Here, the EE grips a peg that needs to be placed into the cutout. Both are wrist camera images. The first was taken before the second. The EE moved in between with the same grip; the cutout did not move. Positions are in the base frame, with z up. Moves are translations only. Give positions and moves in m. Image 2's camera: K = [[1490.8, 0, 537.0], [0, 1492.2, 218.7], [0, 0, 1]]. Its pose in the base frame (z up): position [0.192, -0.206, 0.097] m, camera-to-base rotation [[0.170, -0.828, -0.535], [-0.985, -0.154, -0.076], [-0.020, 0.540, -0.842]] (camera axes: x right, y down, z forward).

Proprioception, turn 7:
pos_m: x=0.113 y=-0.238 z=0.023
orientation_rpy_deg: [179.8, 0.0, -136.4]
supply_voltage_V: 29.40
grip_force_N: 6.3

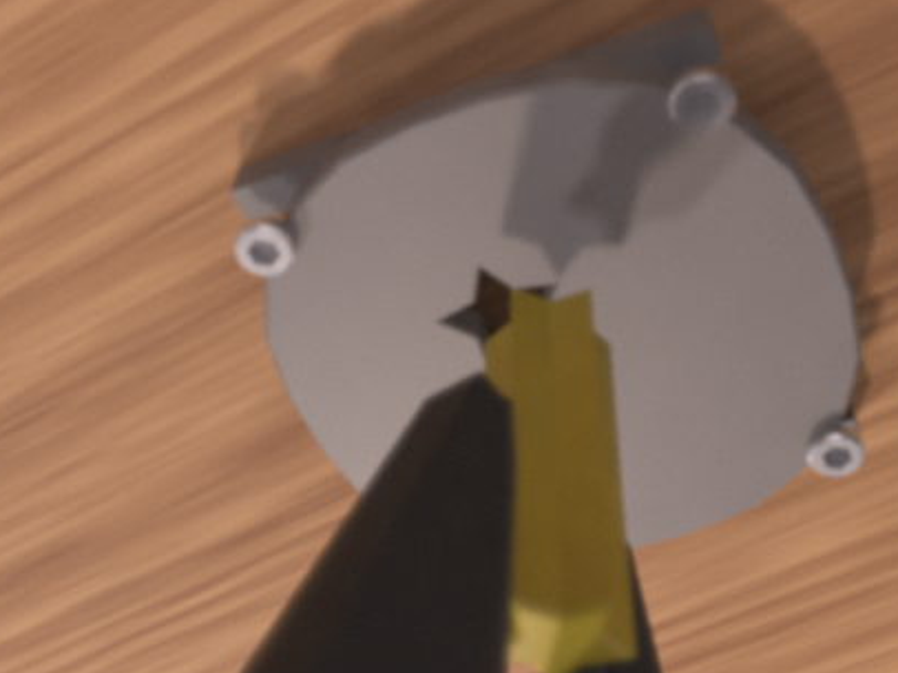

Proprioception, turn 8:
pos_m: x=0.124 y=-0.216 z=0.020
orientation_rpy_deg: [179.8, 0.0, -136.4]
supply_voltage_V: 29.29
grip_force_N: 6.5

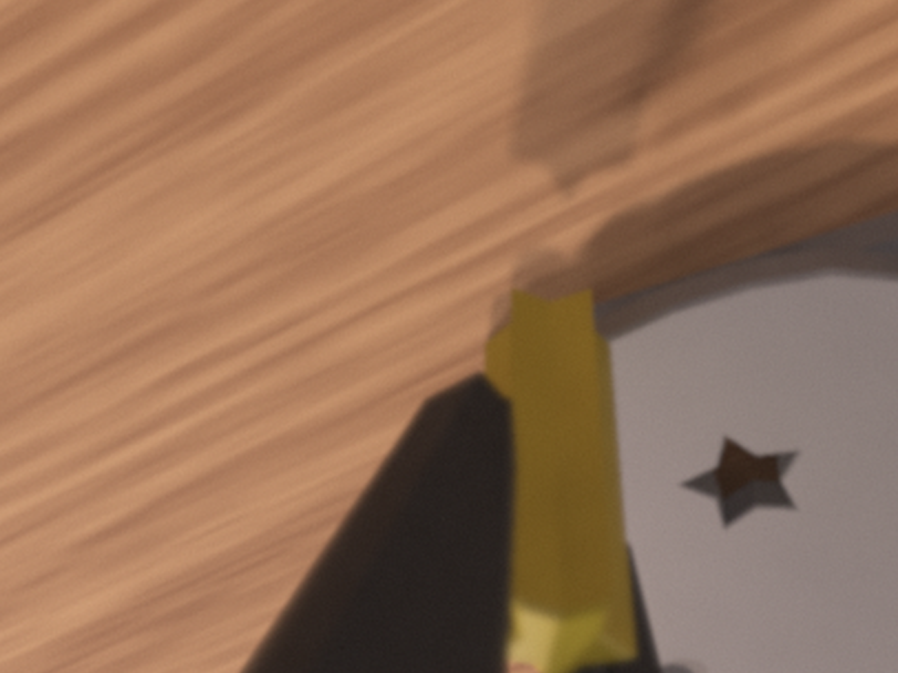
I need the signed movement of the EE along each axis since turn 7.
x=0.011 y=0.022 z=-0.003

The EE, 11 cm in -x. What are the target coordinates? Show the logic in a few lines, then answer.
Now at x=0.124 y=-0.216 z=0.020
Move by x=-0.110 y=0.000 z=0.000
x: 0.124 - 0.110 = 0.014
y: -0.216 + 0.000 = -0.216
z: 0.020 + 0.000 = 0.020
Answer: x=0.014 y=-0.216 z=0.020
